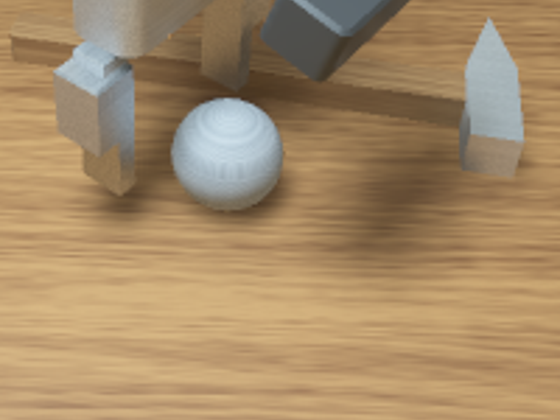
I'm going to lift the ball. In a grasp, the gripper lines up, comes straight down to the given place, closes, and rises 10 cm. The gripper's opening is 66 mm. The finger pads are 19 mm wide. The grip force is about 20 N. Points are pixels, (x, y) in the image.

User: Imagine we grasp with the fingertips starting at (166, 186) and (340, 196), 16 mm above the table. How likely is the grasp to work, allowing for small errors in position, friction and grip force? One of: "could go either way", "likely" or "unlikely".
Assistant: could go either way
